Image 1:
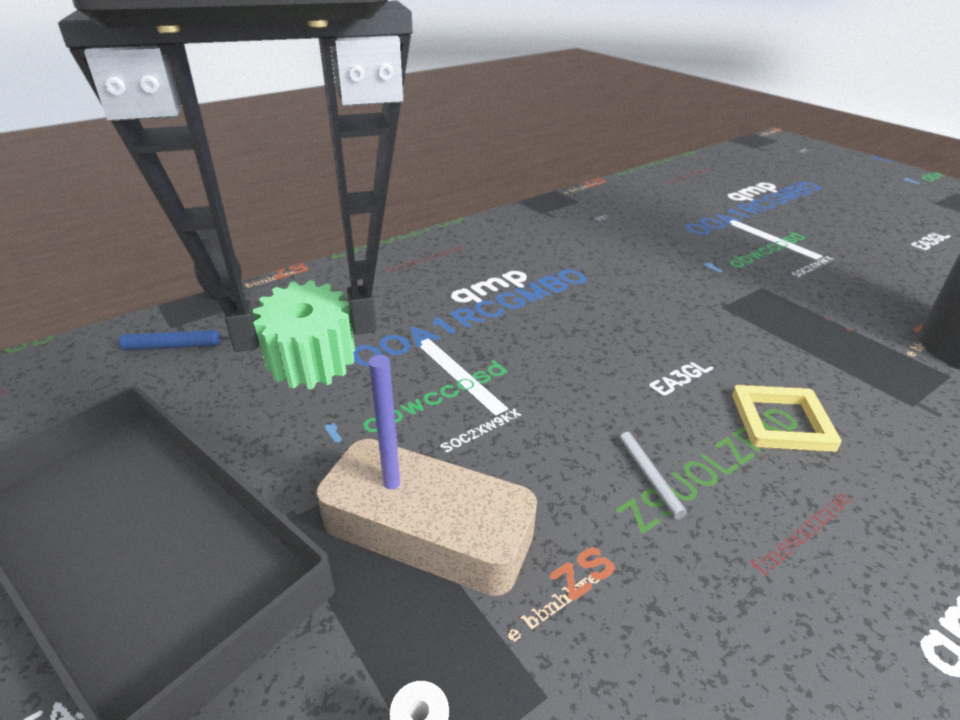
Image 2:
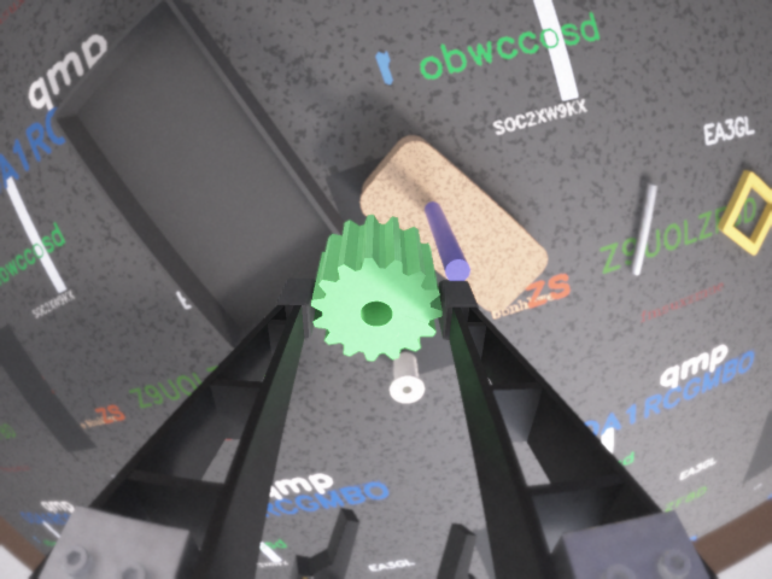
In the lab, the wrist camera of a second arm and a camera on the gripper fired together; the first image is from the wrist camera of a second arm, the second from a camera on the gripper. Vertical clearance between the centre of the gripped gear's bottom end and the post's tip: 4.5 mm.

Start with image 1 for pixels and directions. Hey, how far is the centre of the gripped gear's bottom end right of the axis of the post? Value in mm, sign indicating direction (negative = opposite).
-25
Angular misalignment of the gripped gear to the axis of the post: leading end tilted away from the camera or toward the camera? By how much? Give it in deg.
away, 9 deg
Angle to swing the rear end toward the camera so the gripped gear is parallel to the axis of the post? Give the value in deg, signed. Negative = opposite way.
-9
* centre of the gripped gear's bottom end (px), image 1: (310, 356)
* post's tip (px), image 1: (379, 361)
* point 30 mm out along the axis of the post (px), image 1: (372, 294)
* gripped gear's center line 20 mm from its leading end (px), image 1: (302, 317)
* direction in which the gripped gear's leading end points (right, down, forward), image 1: [-0.05, 0.70, 0.72]
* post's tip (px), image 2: (457, 271)
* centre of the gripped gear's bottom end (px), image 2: (377, 264)
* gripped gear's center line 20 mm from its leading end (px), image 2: (376, 305)
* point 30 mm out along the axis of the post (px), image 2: (476, 319)
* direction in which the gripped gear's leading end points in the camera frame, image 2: [-0.01, -0.58, 0.81]
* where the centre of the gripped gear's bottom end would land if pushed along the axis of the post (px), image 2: (377, 259)
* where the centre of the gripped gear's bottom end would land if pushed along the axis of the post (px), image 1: (312, 365)
